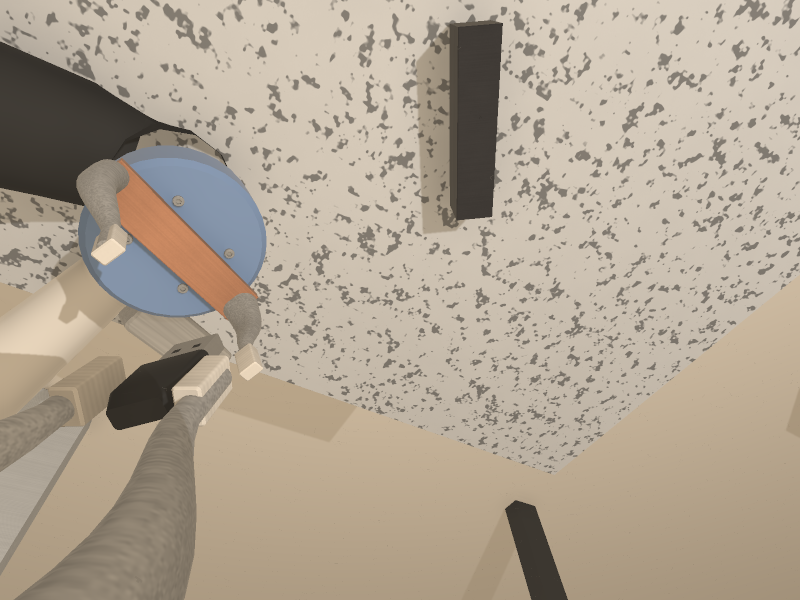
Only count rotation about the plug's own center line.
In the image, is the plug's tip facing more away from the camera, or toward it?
away
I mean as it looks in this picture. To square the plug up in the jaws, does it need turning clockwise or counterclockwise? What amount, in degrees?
15° clockwise
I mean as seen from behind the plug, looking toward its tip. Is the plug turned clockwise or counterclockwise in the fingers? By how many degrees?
15° counterclockwise
